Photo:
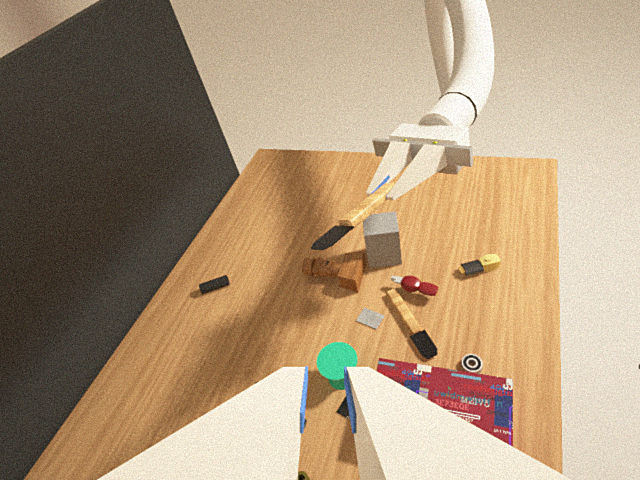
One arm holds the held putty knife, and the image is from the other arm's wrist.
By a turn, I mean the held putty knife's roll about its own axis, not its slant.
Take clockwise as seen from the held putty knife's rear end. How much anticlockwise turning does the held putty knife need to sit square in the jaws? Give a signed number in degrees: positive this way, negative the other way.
11

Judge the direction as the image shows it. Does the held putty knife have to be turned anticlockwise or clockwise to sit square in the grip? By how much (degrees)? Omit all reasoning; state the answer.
11° clockwise
